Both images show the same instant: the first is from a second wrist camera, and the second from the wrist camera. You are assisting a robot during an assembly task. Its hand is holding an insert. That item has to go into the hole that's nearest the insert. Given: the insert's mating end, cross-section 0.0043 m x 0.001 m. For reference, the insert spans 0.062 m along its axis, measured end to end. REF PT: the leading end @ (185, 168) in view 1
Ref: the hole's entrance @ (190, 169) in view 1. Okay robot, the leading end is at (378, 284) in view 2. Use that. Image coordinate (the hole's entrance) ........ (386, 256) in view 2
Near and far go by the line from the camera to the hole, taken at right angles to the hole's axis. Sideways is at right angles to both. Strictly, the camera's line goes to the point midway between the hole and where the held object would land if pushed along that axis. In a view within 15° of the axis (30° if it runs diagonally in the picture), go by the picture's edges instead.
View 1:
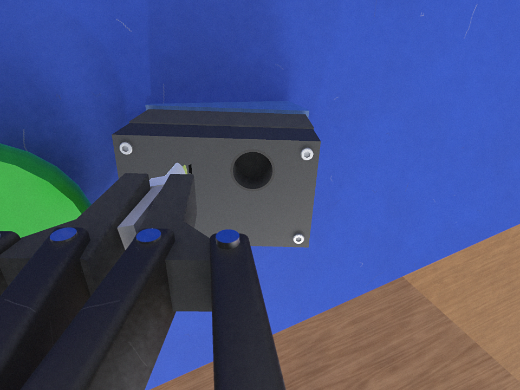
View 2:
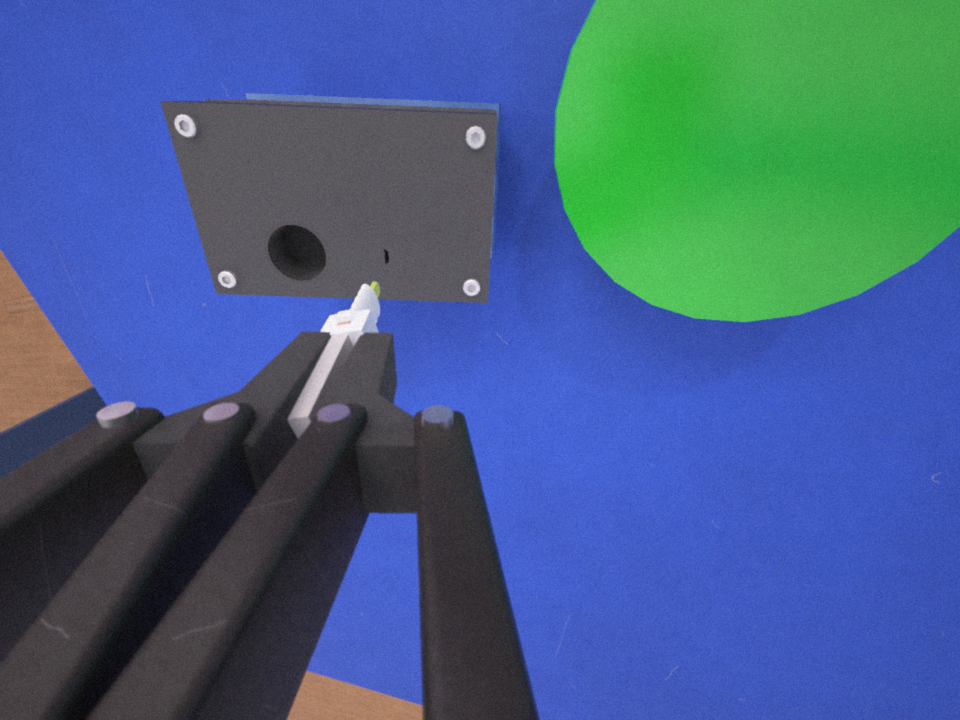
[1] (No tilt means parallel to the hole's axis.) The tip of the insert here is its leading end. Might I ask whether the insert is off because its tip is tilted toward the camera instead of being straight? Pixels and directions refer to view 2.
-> Yes

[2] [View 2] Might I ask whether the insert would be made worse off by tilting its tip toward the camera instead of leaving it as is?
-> Yes
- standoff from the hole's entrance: 11.6 mm
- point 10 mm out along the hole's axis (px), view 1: (185, 177)
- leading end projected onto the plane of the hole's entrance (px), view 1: (191, 158)

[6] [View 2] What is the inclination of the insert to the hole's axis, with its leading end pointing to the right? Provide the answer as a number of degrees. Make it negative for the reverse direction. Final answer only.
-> -2

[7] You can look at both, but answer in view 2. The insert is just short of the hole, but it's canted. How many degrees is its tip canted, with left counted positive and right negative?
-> +2°
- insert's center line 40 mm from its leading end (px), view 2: (341, 364)
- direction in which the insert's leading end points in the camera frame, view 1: [-0.01, -0.36, 0.93]
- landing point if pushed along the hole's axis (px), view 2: (385, 271)
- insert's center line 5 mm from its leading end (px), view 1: (183, 171)

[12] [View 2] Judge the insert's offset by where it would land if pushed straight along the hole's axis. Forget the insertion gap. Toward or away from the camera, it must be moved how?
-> Toward the camera
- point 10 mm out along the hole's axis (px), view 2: (380, 267)

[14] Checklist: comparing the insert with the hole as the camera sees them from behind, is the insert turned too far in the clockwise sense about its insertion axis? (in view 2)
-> No

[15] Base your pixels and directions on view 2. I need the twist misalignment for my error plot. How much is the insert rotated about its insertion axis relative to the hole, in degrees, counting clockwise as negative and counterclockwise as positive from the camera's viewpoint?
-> 12°
